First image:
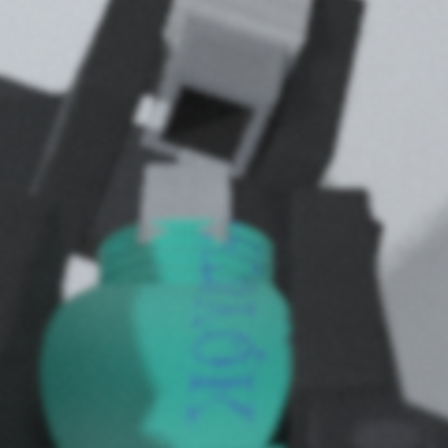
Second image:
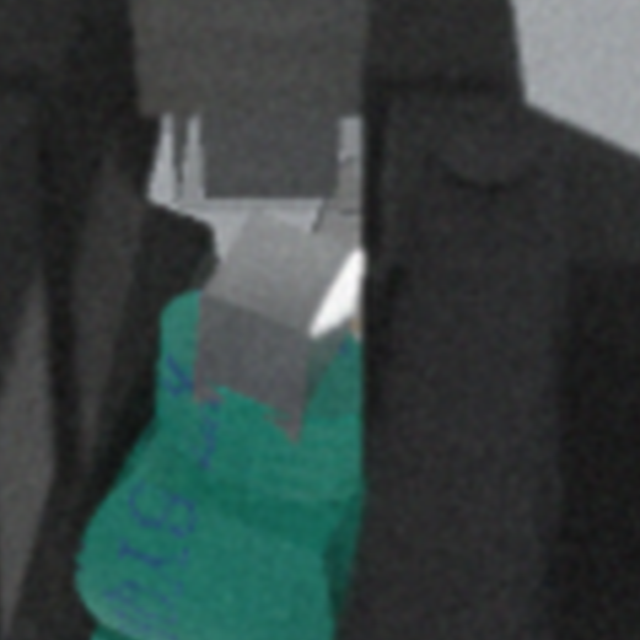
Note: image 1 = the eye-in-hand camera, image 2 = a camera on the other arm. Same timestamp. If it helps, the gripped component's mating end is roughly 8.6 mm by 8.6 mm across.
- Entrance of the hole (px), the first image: (207, 124)
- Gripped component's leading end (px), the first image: (190, 194)
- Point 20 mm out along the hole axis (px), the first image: (178, 245)
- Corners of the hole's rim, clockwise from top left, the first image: (181, 82), (257, 108), (232, 165), (158, 140)
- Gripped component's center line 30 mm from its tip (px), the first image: (175, 405)
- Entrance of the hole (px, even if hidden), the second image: (275, 150)
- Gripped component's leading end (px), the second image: (280, 270)
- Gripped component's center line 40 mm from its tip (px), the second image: (248, 586)
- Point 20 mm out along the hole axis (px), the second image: (284, 346)
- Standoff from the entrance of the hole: 11.9 mm
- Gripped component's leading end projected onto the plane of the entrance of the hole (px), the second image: (275, 150)
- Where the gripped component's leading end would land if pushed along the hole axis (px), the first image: (207, 124)
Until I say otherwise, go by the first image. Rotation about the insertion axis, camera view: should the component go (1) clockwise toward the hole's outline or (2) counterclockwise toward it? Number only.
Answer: 1
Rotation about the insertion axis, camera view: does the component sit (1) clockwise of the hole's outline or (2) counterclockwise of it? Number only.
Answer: 2
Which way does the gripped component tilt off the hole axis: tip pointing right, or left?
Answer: Left
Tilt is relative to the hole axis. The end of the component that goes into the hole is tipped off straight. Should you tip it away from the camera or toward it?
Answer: toward
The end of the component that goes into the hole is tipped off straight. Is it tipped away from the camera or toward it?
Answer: away
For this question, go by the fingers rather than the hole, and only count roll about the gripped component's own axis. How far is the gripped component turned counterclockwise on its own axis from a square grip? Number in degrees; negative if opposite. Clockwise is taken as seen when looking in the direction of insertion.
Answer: 0
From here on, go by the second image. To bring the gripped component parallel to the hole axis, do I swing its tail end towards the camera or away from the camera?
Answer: Towards
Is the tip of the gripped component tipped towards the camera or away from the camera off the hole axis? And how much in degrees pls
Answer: Towards, 4 deg
